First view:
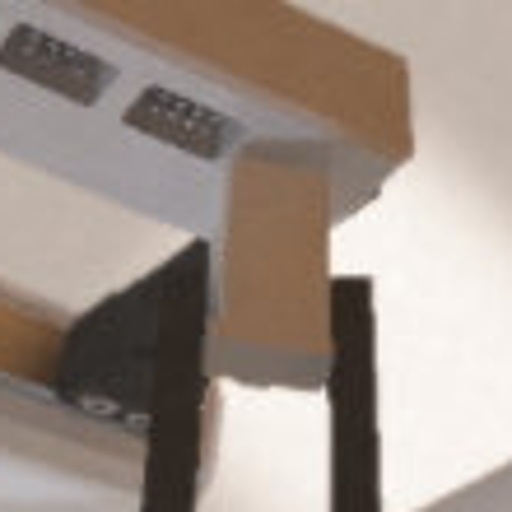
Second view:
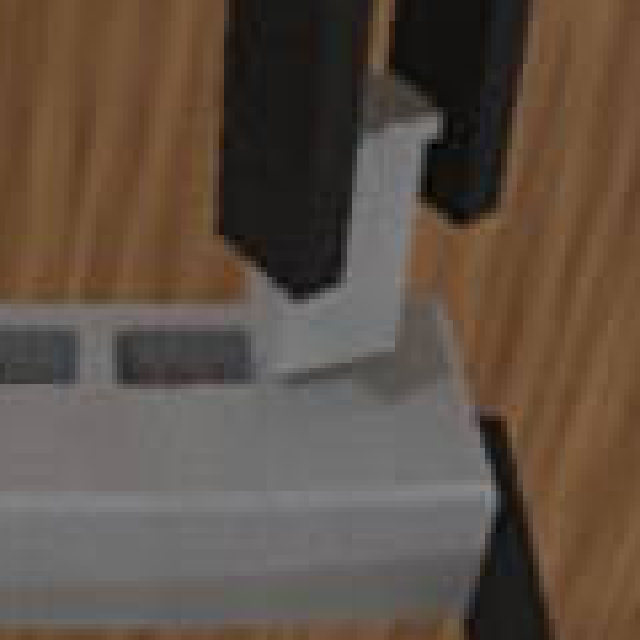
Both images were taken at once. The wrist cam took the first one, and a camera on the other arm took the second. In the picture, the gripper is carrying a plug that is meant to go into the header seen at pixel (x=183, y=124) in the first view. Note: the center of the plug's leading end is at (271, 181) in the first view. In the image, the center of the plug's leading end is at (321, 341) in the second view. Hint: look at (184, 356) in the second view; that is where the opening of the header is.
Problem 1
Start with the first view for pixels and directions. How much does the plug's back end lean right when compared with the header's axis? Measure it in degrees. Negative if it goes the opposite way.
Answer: 0
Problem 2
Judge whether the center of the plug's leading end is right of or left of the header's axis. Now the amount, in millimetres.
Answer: right, 10 mm
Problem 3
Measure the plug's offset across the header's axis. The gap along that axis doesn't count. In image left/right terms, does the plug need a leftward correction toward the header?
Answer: Yes
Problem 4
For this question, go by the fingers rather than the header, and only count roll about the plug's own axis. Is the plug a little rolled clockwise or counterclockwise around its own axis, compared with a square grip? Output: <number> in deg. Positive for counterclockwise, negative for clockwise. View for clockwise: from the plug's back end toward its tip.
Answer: -16
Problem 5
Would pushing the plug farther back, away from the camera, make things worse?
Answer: Yes
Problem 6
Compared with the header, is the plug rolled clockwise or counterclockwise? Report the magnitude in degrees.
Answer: counterclockwise, 16°
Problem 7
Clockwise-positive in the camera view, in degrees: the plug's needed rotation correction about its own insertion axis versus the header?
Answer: 16°
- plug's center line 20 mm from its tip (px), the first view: (267, 337)
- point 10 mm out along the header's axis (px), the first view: (175, 198)
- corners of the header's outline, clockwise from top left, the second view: (114, 329), (250, 328), (258, 384), (114, 385)
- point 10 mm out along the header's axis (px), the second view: (189, 264)
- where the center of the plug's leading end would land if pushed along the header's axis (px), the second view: (318, 359)
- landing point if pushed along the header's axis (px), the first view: (272, 167)
